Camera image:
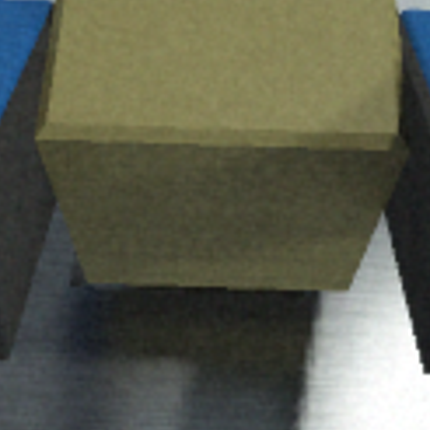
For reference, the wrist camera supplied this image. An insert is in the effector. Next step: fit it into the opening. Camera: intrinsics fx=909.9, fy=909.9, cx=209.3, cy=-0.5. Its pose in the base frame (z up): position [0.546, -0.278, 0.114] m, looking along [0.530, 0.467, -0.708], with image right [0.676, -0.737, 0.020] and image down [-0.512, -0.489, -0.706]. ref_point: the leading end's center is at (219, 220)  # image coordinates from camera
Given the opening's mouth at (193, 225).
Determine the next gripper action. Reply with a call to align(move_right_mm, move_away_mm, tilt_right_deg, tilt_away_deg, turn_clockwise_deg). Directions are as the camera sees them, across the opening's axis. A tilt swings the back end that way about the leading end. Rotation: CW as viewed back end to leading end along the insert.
align(-3.9, 2.9, 1, 0, 0)
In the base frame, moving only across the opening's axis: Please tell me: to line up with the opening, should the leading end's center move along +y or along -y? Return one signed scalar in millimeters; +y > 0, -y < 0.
4.8
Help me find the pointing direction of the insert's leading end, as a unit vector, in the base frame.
[0.15, 0.12, -0.98]
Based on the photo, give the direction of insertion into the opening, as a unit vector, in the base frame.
[0.15, 0.13, -0.98]
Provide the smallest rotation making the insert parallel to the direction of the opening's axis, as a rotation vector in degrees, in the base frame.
[0, 0, 0]
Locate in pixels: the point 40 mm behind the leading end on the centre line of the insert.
(223, 92)
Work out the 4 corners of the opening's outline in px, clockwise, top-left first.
(84, 160), (308, 169), (311, 295), (69, 286)
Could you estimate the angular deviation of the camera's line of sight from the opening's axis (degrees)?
20 degrees
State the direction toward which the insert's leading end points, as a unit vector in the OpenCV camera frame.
[0.00, 0.56, 0.83]
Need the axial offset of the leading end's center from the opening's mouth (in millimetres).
10.6 mm
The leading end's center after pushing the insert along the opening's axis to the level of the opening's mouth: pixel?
(217, 244)
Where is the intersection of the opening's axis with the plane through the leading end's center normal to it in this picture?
(193, 200)
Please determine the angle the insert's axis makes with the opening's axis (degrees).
1 degree
